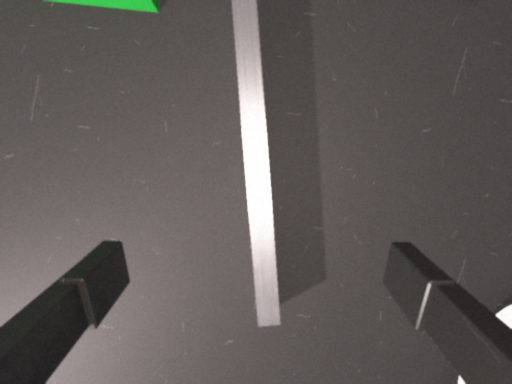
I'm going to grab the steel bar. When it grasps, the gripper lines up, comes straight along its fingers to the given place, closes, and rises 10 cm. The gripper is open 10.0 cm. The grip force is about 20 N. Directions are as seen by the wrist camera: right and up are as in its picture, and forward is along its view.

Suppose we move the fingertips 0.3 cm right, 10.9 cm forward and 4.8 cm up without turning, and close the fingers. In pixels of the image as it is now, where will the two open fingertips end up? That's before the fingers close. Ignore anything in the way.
[199, 166] and [320, 166]

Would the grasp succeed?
Yes.

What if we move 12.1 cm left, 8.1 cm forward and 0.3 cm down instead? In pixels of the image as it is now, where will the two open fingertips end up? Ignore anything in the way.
[17, 233] and [156, 234]
